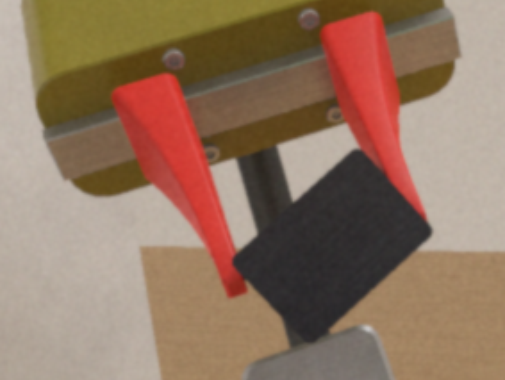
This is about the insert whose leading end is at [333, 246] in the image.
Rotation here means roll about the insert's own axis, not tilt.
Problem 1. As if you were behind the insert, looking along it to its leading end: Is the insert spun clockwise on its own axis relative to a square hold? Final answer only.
yes
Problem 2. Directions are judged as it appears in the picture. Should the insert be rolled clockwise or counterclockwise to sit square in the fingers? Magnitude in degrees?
clockwise, 23°
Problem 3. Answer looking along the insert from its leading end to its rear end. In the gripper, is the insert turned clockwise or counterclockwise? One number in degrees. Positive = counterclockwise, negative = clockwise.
23
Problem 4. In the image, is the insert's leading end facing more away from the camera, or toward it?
toward
